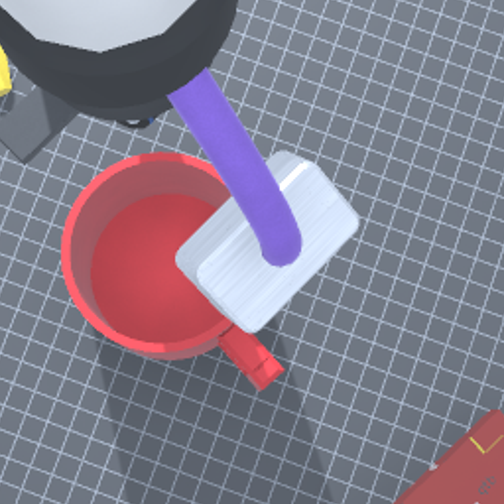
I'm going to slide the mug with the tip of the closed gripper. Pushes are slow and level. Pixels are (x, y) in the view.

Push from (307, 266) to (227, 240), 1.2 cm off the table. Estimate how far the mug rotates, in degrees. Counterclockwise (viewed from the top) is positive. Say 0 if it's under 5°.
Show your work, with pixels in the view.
In the view, it goes mostly left.
The center of mass is at (176, 274). Projected to the push's height, it's at (178, 280).
The push's line passes above the center of mass.
Pushing left, above the center of mass, turns it counterclockwise.
Answer: 15
